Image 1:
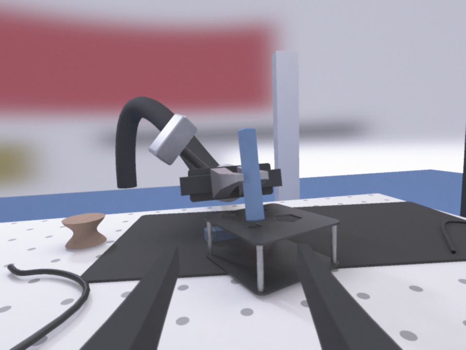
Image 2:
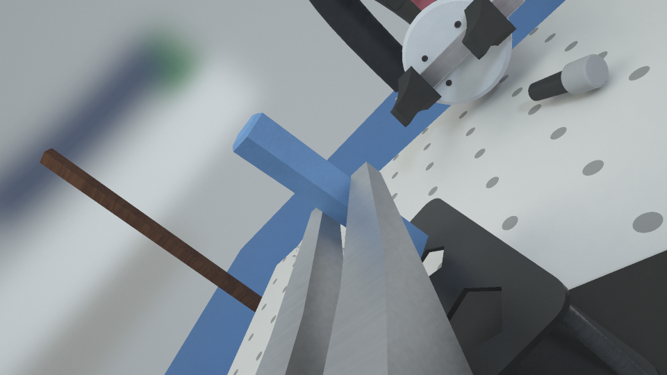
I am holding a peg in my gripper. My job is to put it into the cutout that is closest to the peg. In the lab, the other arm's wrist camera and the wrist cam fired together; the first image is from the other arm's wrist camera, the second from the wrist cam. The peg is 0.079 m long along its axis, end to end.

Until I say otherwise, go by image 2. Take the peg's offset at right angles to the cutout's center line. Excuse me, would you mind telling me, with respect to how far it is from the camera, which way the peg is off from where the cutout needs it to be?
Too far from the camera
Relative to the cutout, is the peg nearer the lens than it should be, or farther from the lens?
Farther
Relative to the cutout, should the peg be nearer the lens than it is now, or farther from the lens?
Nearer
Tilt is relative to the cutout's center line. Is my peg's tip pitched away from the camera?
Yes.
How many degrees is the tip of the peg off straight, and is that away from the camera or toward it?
10°, away from the camera
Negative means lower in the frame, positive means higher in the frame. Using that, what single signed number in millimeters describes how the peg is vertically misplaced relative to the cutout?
+1 mm
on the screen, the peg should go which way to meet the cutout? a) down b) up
a
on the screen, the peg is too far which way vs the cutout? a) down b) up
b
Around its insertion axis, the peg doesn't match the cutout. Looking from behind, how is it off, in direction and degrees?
Clockwise by 21°
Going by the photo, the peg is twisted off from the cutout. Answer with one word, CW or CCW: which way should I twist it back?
CCW
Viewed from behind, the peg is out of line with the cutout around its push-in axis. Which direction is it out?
Clockwise
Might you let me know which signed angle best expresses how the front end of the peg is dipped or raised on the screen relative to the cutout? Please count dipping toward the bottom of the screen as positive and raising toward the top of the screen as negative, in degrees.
-4°
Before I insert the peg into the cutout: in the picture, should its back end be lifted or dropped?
Lifted
